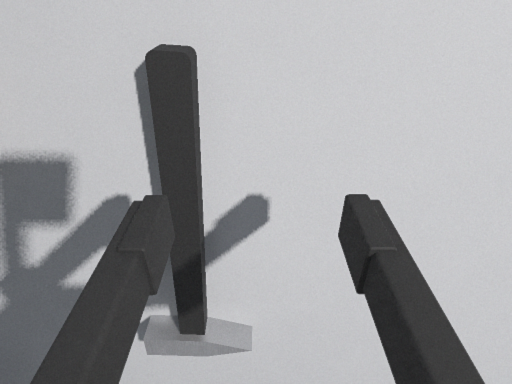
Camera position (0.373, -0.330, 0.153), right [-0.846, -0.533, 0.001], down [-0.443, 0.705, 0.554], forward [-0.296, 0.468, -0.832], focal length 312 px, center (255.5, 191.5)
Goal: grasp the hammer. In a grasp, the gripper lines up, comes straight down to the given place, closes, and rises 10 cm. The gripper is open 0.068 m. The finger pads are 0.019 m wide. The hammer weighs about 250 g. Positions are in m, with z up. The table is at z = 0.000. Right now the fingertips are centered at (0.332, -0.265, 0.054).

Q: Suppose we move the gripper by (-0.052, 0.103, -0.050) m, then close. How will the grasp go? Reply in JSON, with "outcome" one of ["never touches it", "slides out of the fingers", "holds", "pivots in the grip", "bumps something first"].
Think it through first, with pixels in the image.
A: Open fingertips: (195, 297) and (287, 297)
Their height above the table: 0.005 m
Way in: a finger hits the hammer at (179, 301).
Answer: {"outcome": "bumps something first"}

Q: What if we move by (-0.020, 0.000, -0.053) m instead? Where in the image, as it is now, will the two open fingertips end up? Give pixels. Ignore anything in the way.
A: (225, 173) and (346, 172)

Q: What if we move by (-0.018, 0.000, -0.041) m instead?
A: (221, 183) and (349, 183)

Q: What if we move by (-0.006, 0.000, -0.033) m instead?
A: (197, 179) and (334, 179)

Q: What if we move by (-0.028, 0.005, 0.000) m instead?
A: (226, 250) and (382, 250)
